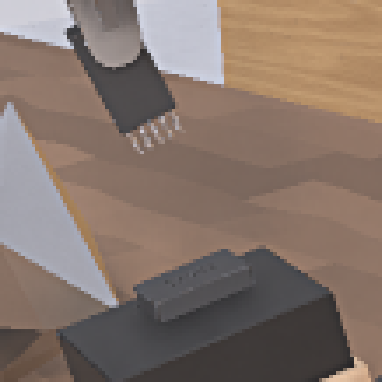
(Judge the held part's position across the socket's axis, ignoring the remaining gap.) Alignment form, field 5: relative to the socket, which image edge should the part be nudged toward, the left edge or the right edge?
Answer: Left edge
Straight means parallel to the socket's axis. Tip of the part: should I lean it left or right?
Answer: Left.
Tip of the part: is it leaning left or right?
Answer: Right.
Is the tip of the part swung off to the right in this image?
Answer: Yes.
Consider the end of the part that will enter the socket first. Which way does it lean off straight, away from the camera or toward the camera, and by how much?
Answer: Away from the camera, 7°
